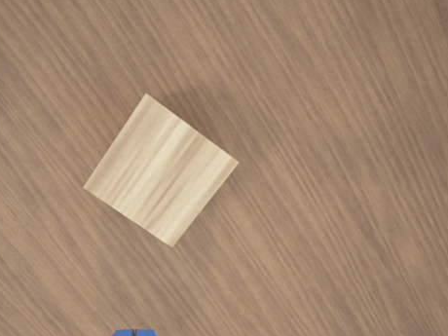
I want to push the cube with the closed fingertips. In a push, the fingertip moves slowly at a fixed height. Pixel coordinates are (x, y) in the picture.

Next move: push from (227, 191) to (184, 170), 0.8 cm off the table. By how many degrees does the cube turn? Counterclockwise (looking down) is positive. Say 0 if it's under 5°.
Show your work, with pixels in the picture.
In the picture, it goes mostly left.
The center of mass is at (160, 166). Projected to the push's height, it's at (161, 161).
The push's line passes through the center of mass.
Pushing left, through the center of mass, slides it with almost no turn.
Answer: 0
